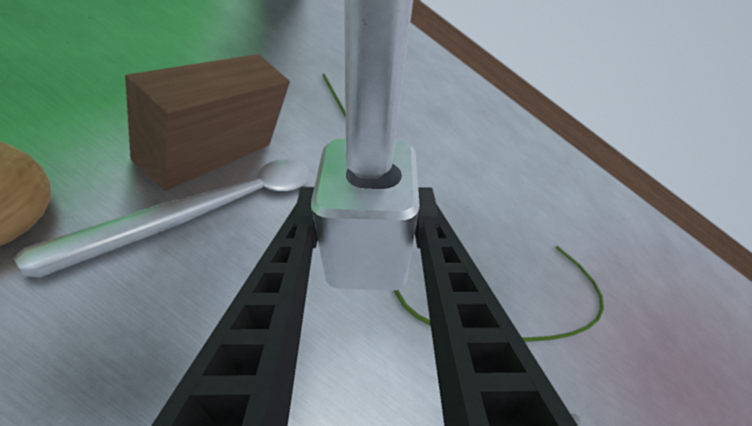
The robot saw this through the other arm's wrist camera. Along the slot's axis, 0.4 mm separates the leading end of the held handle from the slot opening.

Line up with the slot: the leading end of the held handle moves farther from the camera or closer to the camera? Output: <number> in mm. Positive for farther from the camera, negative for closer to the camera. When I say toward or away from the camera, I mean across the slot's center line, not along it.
-0.4

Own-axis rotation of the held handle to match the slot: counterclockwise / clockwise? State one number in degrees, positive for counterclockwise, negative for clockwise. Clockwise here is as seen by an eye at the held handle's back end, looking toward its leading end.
-1

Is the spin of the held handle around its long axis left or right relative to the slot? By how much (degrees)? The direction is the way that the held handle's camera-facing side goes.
right, 1°

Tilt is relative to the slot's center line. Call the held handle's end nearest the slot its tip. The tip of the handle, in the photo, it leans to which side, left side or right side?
left

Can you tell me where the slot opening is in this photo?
(373, 174)

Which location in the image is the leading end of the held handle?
(368, 172)

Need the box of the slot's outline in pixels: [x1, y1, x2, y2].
[345, 161, 401, 189]

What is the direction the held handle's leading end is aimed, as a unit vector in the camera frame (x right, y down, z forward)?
[-0.06, 0.65, 0.75]

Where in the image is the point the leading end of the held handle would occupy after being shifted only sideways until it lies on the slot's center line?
(373, 173)

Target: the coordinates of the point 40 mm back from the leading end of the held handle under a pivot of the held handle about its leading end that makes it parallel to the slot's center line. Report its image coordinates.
(367, 43)

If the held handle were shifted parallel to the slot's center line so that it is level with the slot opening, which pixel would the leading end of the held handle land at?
(368, 173)
